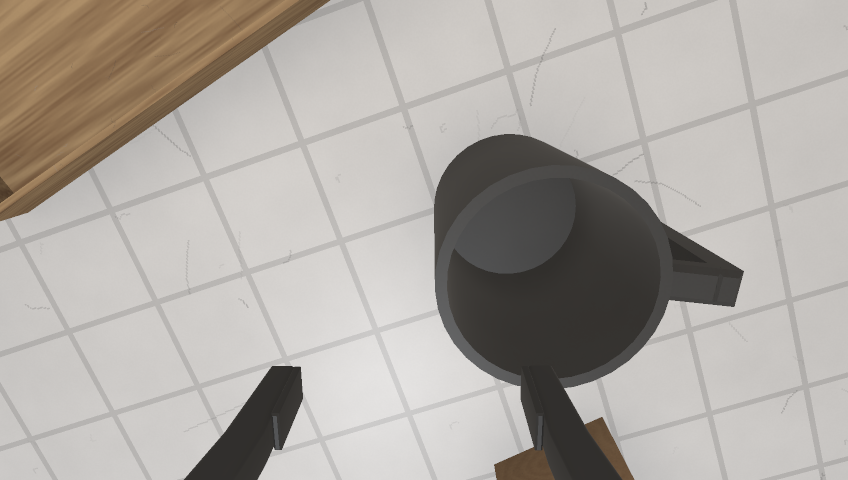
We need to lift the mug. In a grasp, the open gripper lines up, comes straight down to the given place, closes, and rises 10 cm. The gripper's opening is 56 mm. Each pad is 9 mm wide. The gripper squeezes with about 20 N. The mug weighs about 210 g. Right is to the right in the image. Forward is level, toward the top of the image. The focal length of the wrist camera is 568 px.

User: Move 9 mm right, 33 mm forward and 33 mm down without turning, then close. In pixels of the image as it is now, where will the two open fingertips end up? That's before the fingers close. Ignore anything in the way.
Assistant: (349, 228) and (538, 227)

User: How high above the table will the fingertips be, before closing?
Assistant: 95 mm

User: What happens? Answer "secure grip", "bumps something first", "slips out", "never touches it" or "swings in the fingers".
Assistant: secure grip
